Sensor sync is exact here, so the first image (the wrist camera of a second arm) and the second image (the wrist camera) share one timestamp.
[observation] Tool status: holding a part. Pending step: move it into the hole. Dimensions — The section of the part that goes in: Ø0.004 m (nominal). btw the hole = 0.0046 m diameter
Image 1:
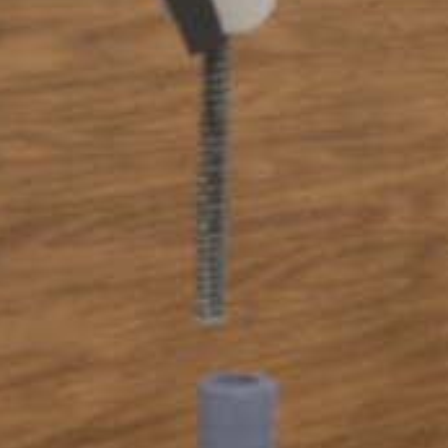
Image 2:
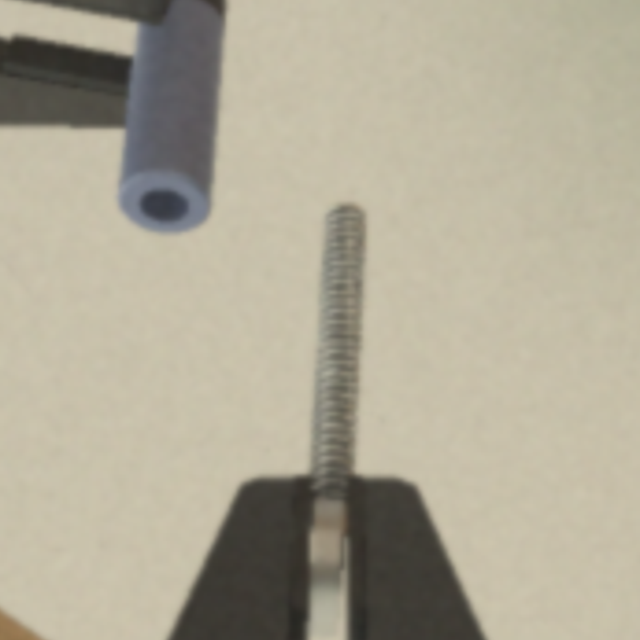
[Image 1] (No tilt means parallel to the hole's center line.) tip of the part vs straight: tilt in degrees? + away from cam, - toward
+2°

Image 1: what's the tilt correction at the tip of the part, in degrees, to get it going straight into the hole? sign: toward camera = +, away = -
+2°

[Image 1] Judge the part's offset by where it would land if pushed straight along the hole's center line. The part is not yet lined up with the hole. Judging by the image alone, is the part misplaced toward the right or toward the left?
Toward the left

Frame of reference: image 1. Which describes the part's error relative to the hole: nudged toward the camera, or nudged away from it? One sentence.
It's nudged away from the camera.

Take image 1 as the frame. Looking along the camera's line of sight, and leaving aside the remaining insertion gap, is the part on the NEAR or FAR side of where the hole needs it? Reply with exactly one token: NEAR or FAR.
FAR

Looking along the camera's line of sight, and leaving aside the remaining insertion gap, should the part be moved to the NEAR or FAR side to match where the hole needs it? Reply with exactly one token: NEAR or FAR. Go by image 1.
NEAR
